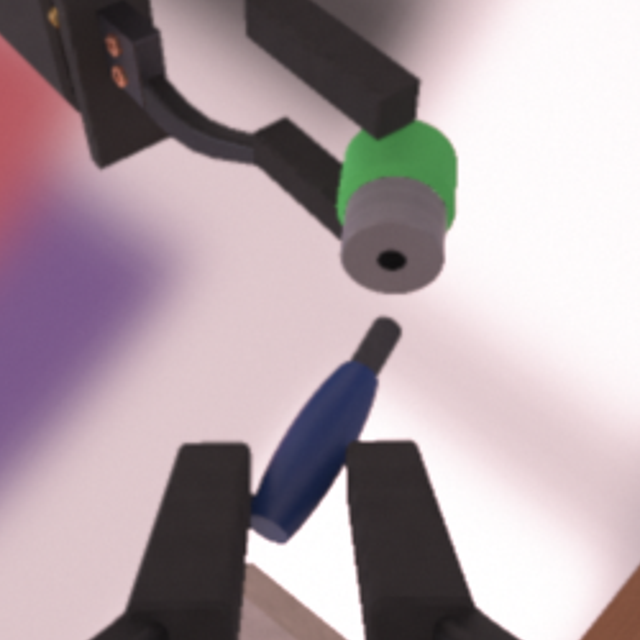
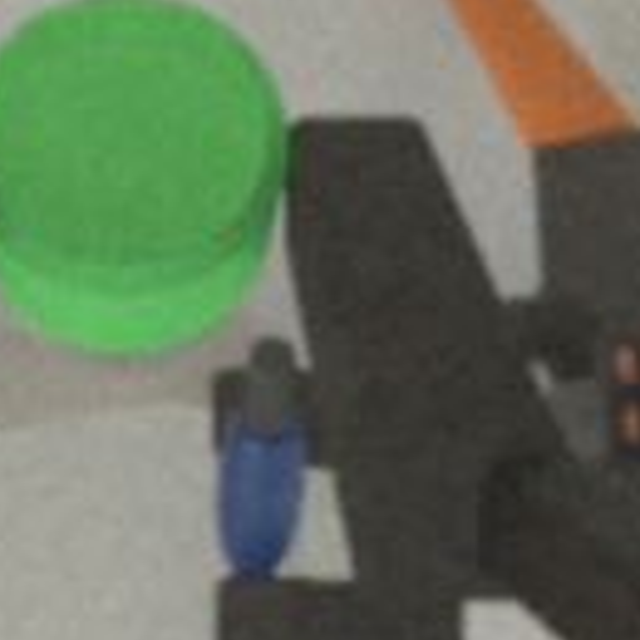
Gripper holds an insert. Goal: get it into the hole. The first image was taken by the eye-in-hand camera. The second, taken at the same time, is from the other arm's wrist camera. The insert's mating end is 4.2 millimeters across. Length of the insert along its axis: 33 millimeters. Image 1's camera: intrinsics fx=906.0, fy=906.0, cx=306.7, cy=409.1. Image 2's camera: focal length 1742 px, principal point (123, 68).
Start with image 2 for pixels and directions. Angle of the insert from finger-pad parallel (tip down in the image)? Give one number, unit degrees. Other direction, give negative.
-28
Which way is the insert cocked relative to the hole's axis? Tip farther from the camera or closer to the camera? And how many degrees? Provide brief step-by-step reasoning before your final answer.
Tip at (273, 355)
30 mm back along its center line: (254, 541)
If it were straight, that would be at (249, 438)
The difference has a component of 104.6 px closer to the camera
At about 10.29 px/mm, that's 104.6 / 10.29 = 10.2 mm
Its back end leans asin(10.2 / 30) = 20° that way, so its tip points farther from the camera
Answer: 20 deg farther
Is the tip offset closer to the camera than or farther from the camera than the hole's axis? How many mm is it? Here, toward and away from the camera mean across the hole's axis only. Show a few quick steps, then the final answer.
Image 2: tip at (273, 355), hole at (123, 262)
Image 1: tip at (388, 327), hole at (391, 260)
Let g be the gap along the axis, d the offset away from image 2's camera, and s the offset to the right in image 2
s ≈ 12.4 mm
In image 2 it looks 7.7 mm out along the axis: 0.32 g - 0.94 d + 0.15 s = 7.7
In image 1 it looks 8.6 mm out along the axis: 0.71 g - 0.1 d - 0.69 s = 8.6
Solving: g = 24.5 mm, d = 2.1 mm
Answer: 2.1 mm farther
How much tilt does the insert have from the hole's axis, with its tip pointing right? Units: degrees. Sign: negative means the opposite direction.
-3
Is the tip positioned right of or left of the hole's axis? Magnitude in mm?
12.4 mm right
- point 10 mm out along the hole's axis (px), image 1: (387, 308)
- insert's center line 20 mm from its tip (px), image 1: (319, 441)
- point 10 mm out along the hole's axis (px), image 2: (123, 305)
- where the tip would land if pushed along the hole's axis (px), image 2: (300, 259)
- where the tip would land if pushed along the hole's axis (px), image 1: (399, 199)
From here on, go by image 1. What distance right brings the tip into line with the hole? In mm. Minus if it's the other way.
-0.4
